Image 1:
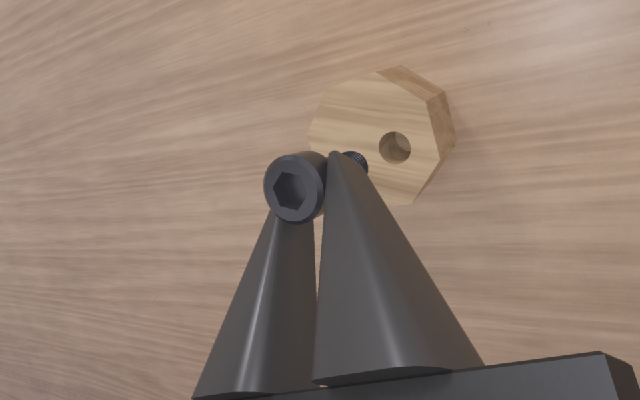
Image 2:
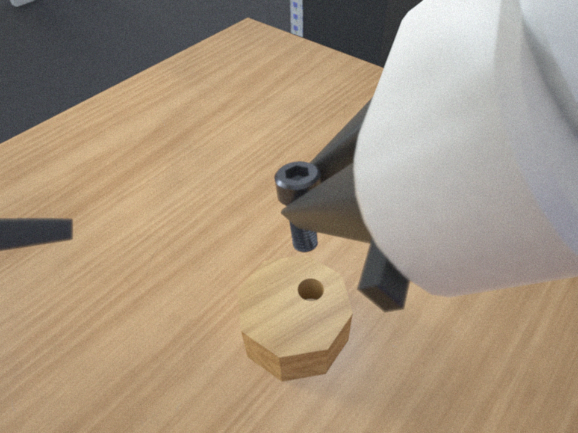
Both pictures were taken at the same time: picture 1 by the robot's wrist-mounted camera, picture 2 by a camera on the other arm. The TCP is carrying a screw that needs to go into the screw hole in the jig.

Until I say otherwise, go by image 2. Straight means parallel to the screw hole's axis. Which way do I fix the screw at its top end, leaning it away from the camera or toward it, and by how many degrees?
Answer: Toward the camera, 6.9°

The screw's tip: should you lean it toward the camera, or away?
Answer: away

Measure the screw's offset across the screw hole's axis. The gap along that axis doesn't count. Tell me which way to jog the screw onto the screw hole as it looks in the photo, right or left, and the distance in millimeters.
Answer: Right, 2.3 millimeters

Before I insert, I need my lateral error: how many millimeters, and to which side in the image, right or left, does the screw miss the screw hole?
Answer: 2.3 mm, left

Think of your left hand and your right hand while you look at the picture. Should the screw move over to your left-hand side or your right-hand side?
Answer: It should move over to the right-hand side.

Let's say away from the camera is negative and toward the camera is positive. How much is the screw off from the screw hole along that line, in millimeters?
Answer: -0.9 mm

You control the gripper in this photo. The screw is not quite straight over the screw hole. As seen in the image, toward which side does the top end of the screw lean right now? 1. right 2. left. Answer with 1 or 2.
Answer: 2
